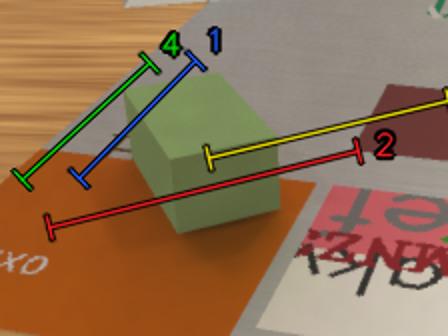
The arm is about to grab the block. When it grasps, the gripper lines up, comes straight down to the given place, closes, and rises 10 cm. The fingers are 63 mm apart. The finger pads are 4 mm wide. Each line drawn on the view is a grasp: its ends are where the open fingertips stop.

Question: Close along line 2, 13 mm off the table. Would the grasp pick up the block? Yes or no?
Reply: No
